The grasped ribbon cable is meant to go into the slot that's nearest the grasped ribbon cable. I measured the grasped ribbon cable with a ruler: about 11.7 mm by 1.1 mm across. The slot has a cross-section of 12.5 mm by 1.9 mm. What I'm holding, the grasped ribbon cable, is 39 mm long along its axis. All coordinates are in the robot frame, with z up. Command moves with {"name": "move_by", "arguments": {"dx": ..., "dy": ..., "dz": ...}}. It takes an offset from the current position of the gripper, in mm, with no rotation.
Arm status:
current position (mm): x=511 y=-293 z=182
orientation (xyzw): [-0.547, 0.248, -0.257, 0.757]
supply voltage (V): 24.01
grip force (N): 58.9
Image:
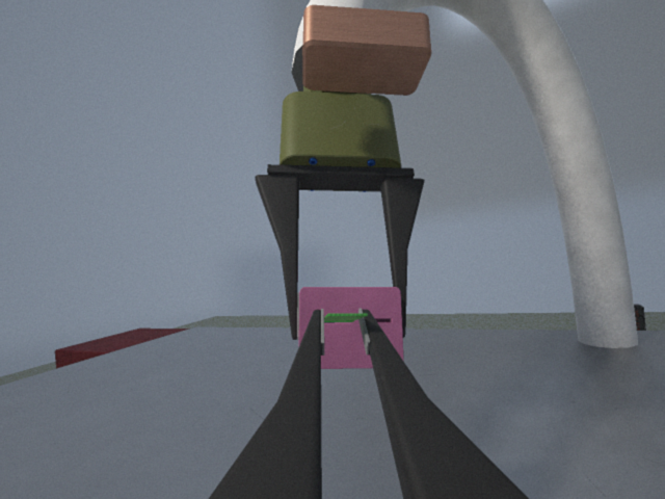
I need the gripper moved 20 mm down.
{"name": "move_by", "arguments": {"dx": 0, "dy": 0, "dz": -20}}
